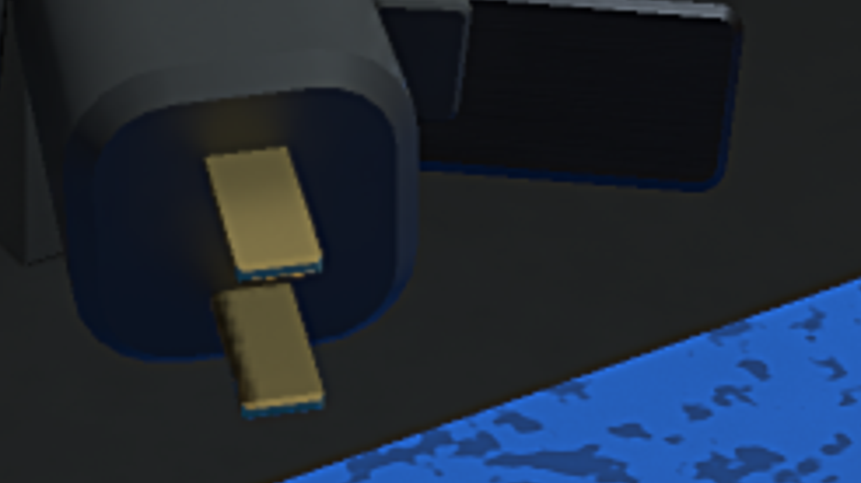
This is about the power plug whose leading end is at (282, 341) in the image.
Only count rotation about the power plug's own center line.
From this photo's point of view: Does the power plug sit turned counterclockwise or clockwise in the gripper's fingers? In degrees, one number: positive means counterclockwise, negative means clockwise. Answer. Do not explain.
6
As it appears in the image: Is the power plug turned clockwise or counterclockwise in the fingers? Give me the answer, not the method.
counterclockwise
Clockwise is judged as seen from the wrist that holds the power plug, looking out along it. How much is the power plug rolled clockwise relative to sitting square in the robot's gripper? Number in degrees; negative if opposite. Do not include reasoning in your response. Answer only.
6
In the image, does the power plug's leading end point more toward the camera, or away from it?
toward
